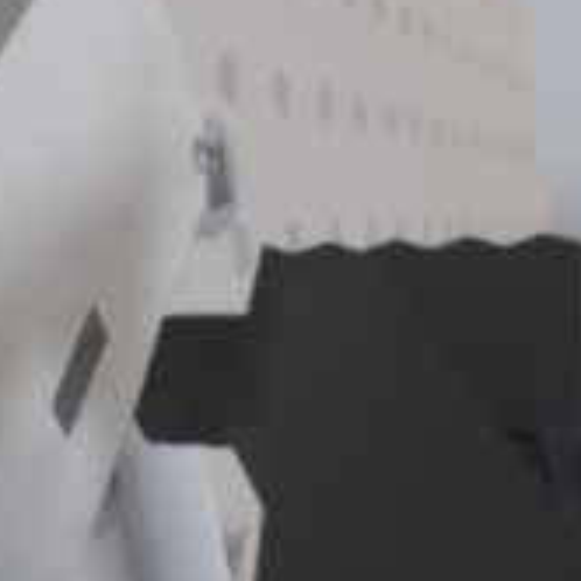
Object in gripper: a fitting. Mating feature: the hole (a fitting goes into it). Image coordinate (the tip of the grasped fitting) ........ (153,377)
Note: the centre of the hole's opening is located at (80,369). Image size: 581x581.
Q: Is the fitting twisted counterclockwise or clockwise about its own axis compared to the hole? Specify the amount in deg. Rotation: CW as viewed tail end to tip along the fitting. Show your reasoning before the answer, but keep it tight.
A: Across its tip, its midline runs from (138,429) to (167,328)
Matched to the hole, that would run from (137,425) to (169,332)
So it's rolled about 5° counterclockwise
Answer: 5° counterclockwise
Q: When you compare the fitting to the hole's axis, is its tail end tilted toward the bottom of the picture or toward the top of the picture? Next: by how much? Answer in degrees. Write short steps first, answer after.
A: Tip at (153,377)
30 mm back along its center line: (467,382)
If it were straight, that would be at (467,381)
The difference has a component of 1.2 px toward the bottom of the picture
At about 11.89 px/mm, that's 1.2 / 11.89 = 0.1 mm
Its tail end leans asin(0.1 / 30) = 0° that way
Answer: 0°
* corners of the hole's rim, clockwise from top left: (92,302), (109,337), (68,441), (49,406)
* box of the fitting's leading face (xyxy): [132, 317, 173, 440]
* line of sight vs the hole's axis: 63°
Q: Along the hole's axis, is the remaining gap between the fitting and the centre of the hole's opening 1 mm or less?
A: no
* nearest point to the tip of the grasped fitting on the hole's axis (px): (153,370)
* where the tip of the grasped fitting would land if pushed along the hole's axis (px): (80,376)
